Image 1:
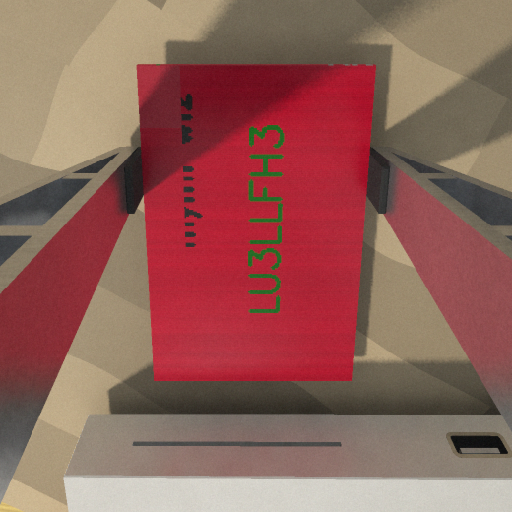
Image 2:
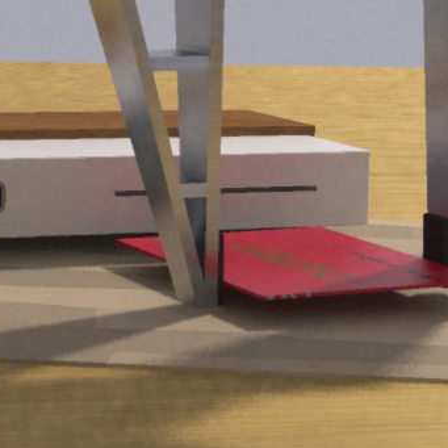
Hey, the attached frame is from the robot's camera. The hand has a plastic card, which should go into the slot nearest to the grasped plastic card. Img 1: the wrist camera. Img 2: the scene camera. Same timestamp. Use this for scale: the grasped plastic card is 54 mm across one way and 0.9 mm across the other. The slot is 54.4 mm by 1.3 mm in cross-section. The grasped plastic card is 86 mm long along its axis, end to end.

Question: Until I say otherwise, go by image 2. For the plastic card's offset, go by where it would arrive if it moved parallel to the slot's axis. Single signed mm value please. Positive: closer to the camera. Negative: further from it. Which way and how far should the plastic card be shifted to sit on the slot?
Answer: -1.7
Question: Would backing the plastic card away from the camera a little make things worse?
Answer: No
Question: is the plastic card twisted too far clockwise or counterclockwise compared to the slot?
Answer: counterclockwise
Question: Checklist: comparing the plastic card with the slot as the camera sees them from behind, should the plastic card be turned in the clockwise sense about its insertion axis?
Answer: Yes
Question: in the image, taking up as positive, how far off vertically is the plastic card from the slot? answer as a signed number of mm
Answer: -10.0 mm
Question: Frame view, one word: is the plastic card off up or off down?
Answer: down
